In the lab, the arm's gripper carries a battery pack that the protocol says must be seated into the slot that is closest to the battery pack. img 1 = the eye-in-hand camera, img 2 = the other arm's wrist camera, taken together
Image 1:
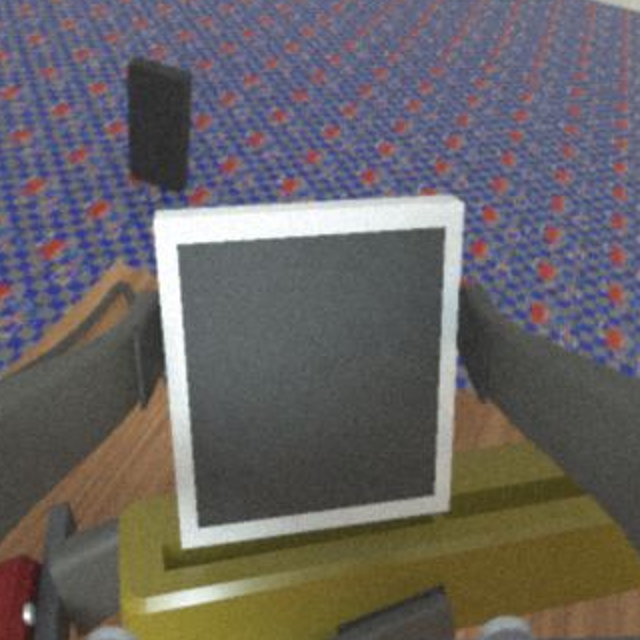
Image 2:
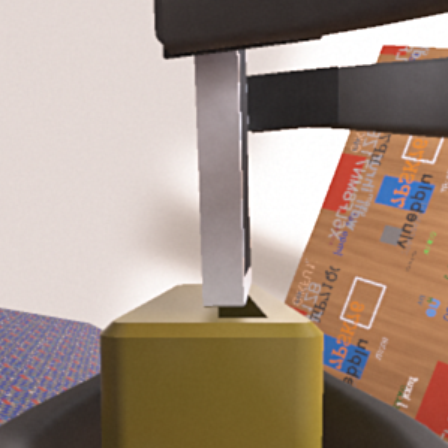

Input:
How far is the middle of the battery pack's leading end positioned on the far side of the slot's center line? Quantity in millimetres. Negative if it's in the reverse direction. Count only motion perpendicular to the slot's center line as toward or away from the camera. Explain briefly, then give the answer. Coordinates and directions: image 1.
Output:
Image 1: leading end at (317, 519), slot at (302, 533)
Image 2: leading end at (233, 291), slot at (236, 303)
Let g be the gap along the axis, d the offset away from image 1's camera, and s the offset to the right in image 1
s ≈ 3.5 mm
In image 1 it looks 3.0 mm out along the axis: 0.76 g + 0.65 d - 0.01 s = 3.0
In image 2 it looks -0.9 mm across the axis (right is positive): -0.97 d + 0.23 s = -0.9
Solving: g = 2.5 mm, d = 1.8 mm
=> 1.8
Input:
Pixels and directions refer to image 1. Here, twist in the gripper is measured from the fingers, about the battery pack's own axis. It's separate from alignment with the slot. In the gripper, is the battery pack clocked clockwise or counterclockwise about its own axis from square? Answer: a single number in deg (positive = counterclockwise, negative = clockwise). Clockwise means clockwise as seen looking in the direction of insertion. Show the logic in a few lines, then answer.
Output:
Across its leading end, its midline runs from (182, 538) to (443, 501)
Square in the fingers, that would run from (184, 522) to (449, 516)
So it's rolled about 10° counterclockwise
=> 10
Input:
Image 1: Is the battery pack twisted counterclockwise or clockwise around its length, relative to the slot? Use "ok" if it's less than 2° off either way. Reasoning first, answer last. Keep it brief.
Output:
Across its leading end, its midline runs from (182, 538) to (443, 501)
Matched to the slot, that would run from (182, 546) to (439, 495)
So it's rolled about 5° clockwise
=> clockwise
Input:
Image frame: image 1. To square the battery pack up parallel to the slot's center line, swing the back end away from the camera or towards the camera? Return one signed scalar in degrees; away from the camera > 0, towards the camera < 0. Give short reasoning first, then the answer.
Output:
If it were straight, the battery pack would be seen about 51° from end-on
It's seen about 52° from end-on
Its back end leans 52 - 51 = 1° away from the camera, so its leading end points towards the camera
=> -1
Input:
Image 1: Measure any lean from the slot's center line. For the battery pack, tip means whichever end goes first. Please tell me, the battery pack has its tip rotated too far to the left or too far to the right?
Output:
Too far to the right.
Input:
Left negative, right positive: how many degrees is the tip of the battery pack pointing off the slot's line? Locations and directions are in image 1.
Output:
2°
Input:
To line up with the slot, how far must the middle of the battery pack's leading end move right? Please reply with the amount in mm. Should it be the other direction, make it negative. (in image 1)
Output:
-3.5
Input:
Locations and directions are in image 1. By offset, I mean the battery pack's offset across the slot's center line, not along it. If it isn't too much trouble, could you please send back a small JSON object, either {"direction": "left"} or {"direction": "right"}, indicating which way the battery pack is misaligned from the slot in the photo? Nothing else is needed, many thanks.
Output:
{"direction": "right"}
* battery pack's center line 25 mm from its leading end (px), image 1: (315, 426)
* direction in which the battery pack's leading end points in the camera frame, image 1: [0.01, 0.95, 0.30]
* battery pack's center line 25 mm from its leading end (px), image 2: (230, 184)
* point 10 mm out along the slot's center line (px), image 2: (237, 259)
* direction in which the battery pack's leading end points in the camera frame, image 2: [0.03, 0.99, 0.12]
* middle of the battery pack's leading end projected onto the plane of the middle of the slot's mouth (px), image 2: (233, 302)
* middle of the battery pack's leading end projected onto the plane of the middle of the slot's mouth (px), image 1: (317, 528)
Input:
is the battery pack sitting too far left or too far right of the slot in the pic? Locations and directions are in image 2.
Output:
too far left
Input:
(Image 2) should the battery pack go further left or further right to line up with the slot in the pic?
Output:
further right
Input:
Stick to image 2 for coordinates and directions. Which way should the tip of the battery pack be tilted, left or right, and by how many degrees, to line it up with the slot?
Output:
Left, 2 degrees
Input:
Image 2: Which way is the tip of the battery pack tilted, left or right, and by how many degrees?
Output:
Right, 2 degrees
